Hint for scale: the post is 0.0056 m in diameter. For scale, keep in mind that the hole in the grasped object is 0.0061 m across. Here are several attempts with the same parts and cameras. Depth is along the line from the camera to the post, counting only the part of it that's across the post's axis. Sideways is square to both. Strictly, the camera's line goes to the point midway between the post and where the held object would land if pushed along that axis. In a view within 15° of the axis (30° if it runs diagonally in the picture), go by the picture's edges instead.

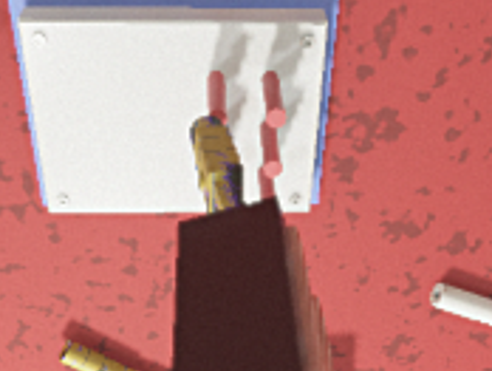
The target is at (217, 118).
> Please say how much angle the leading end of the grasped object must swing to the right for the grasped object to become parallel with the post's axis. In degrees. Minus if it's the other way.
6.2

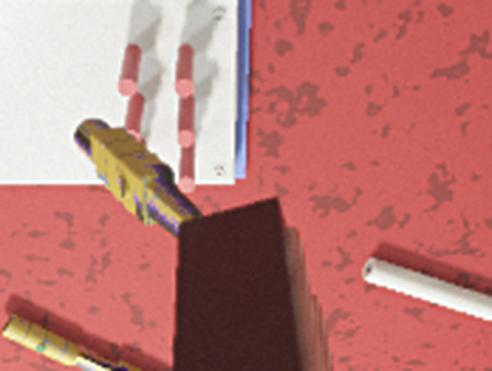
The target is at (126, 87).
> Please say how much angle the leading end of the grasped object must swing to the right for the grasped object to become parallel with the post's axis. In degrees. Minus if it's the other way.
25.5

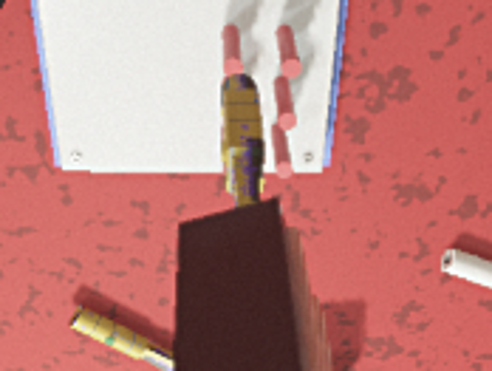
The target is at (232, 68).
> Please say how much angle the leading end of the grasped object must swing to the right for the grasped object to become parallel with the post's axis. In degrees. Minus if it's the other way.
0.0

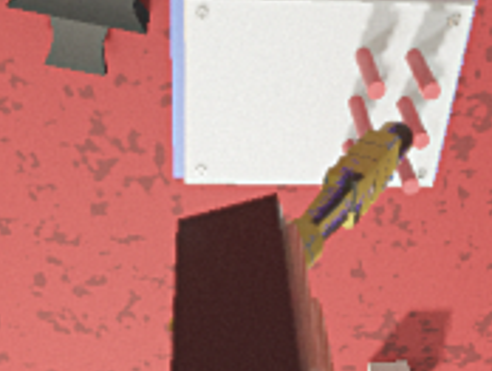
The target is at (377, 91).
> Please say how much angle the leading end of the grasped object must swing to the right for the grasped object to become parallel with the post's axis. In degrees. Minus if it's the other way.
-24.1

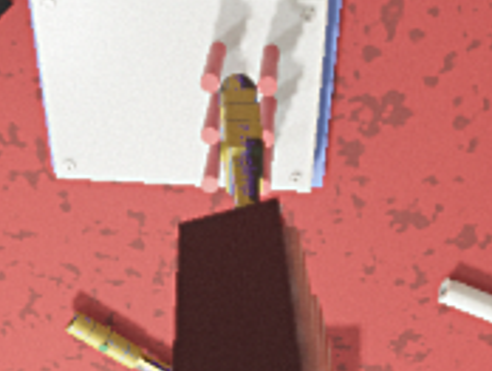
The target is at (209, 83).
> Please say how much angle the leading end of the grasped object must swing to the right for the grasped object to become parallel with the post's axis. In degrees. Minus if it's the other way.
6.4

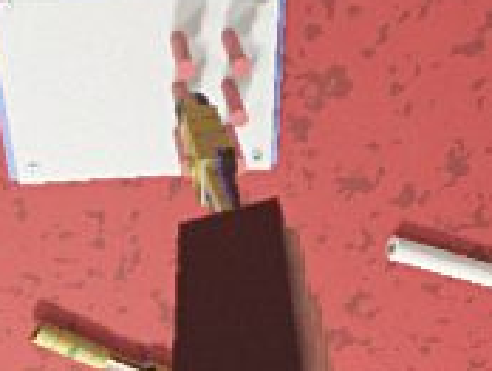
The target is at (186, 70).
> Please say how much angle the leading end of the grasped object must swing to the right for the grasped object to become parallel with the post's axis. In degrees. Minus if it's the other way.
1.9

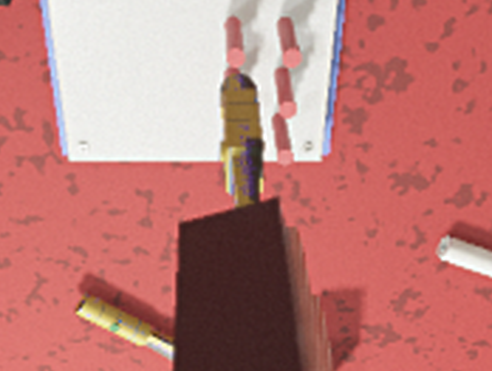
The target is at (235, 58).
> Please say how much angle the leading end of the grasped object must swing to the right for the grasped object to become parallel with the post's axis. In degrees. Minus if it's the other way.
0.0

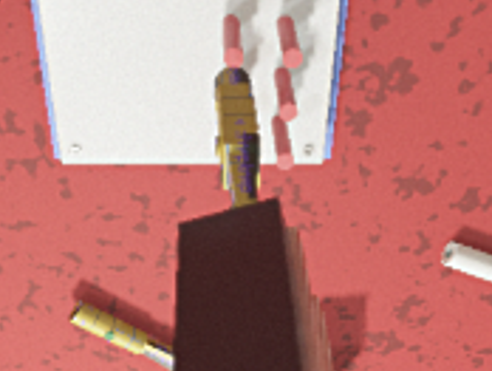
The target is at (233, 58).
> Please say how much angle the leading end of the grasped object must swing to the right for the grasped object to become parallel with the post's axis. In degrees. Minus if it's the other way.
1.0
